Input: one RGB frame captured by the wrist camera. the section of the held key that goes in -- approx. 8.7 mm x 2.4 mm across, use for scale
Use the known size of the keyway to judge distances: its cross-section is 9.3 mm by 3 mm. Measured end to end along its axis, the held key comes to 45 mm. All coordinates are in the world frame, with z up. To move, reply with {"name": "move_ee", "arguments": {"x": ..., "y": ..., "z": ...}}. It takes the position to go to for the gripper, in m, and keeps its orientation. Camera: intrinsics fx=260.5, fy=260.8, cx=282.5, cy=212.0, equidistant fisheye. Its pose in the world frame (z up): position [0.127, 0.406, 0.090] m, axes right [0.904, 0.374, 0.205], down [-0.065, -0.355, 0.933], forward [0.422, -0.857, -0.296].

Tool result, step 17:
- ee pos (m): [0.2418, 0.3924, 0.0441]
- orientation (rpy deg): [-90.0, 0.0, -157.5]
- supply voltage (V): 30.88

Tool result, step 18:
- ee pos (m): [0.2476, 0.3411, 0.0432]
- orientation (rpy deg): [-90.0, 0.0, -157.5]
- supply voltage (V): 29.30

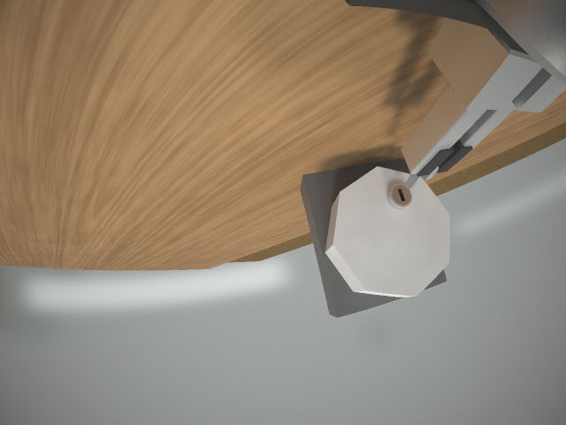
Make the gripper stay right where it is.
{"name": "move_ee", "arguments": {"x": 0.2476, "y": 0.3411, "z": 0.0432}}
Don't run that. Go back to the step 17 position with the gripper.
{"name": "move_ee", "arguments": {"x": 0.2418, "y": 0.3924, "z": 0.0441}}
